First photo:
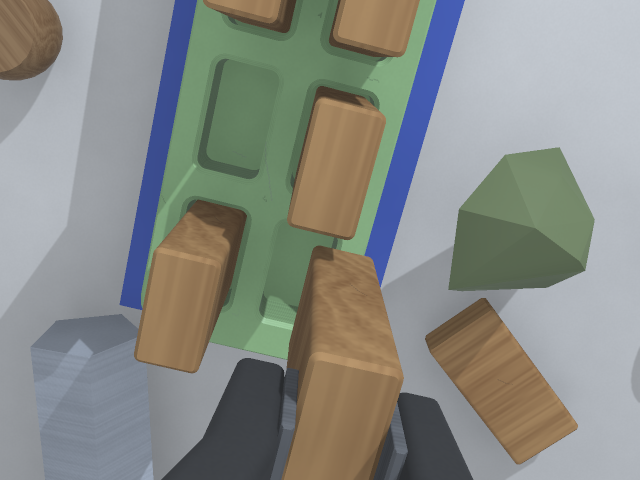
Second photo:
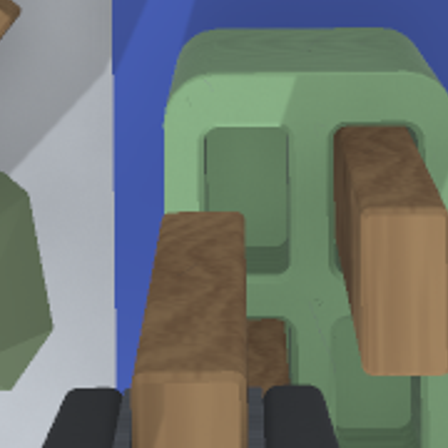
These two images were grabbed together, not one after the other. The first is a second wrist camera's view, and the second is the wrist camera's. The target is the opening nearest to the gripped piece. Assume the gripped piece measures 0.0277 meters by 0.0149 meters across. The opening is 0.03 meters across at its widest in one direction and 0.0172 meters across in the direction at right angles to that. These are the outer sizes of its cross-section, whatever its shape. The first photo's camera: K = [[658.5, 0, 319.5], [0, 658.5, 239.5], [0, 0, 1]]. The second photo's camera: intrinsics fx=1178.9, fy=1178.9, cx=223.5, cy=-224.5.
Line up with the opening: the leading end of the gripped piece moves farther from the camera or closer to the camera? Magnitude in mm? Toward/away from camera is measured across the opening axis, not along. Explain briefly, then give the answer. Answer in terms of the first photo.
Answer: The first photo: tip at x=330, y=303, opening at x=297, y=277
The second photo: tip at x=204, y=287, opening at x=247, y=203
Let g be the gap along the axis, d the offset away from the first photo's camera, and s the offset to the right in the first photo
s ≈ 8.8 mm
In the first photo it looks 5.5 mm out along the axis: 0.32 g + 0.94 d - 0.07 s = 5.5
In the second photo it looks 14.1 mm out along the axis: 0.33 g - 0.92 d + 0.2 s = 14.1
Solving: g = 28.5 mm, d = -3.2 mm
Answer: 3.2 mm farther
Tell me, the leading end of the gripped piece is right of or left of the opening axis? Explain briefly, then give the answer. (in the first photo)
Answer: Tip at x=330, y=303, opening at x=297, y=277
Gap along the axis ≈ 28.5 mm
Pushed straight in, it lands at x=328, y=267
Its miss has a component of 30.8 px right
Scale that way ≈ 3.51 px/mm
Offset = 30.8 / 3.51 = 8.8 mm
Answer: right
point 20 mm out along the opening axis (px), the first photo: x=295, y=302
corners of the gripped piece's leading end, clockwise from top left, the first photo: x=316, y=247, x=370, y=259, x=343, y=356, x=292, y=344
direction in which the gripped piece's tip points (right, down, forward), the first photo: [0.00, -0.27, 0.96]
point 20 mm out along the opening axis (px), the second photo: x=247, y=240
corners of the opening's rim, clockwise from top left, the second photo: x=203, y=129, x=288, y=128, x=290, y=277, x=205, y=277
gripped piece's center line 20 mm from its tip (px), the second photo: x=200, y=340
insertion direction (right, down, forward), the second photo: [0.01, 0.01, 1.00]
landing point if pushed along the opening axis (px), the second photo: x=208, y=228
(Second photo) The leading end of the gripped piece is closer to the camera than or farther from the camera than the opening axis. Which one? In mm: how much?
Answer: 5.4 mm farther
